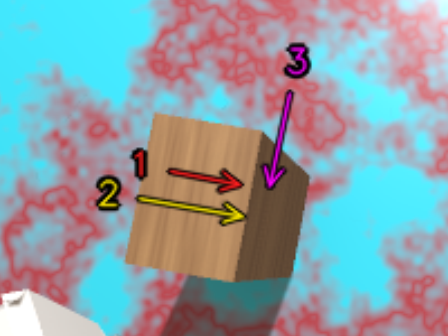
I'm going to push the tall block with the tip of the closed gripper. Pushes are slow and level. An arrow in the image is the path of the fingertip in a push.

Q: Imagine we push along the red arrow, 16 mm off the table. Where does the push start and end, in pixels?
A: From (170, 171) to (239, 184)

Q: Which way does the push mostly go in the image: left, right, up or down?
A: right

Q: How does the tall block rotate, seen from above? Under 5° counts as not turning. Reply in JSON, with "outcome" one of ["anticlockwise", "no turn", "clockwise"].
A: {"outcome": "clockwise"}
